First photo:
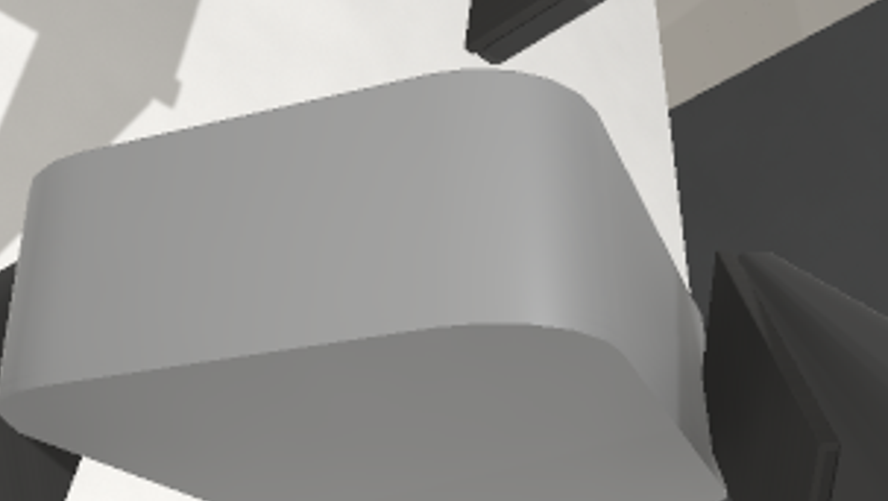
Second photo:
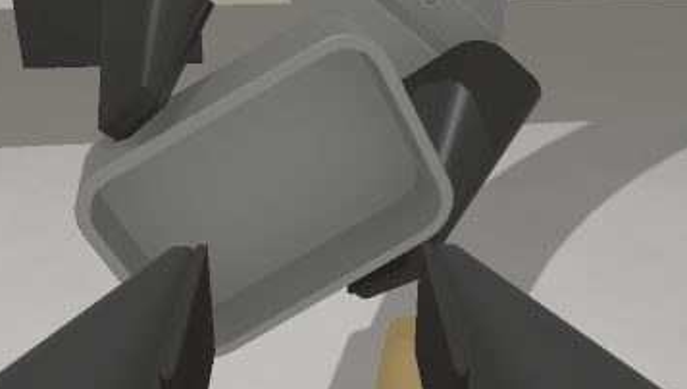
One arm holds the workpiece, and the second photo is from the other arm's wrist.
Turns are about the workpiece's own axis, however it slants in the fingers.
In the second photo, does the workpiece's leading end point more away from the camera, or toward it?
toward
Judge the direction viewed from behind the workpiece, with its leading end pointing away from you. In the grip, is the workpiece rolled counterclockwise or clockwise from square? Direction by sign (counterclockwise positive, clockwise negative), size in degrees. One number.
22.2
